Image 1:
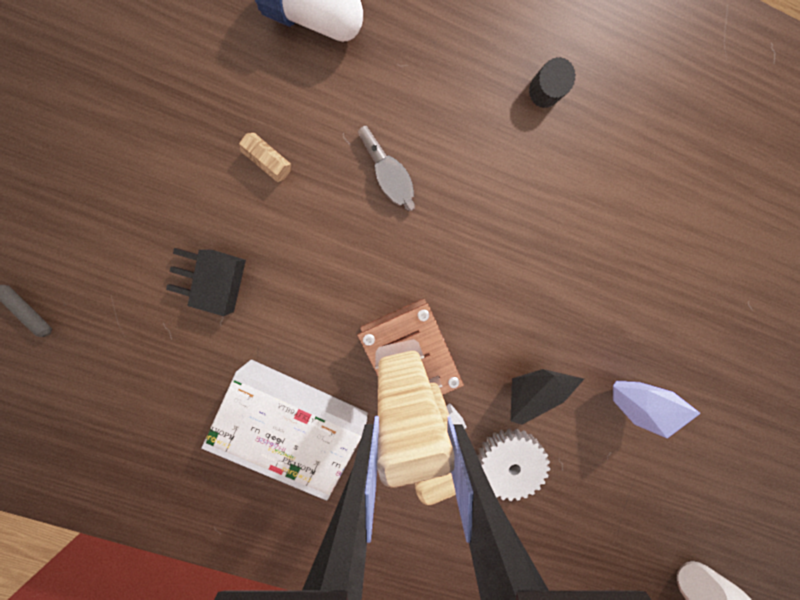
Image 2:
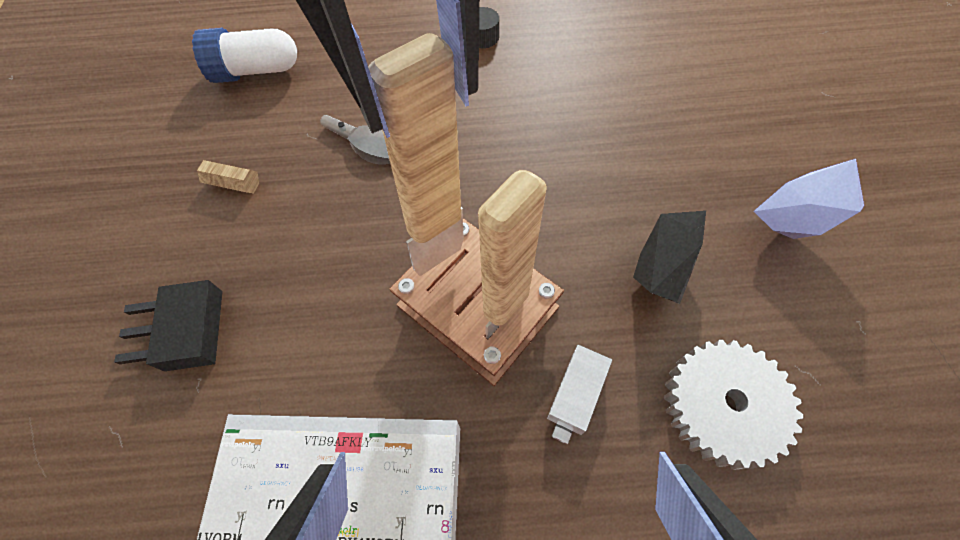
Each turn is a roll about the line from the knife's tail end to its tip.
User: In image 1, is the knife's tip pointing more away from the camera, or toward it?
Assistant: away
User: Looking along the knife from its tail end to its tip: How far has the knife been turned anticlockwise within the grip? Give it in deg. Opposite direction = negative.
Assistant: 12
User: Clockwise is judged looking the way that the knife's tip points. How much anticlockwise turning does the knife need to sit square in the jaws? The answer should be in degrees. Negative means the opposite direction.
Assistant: -12
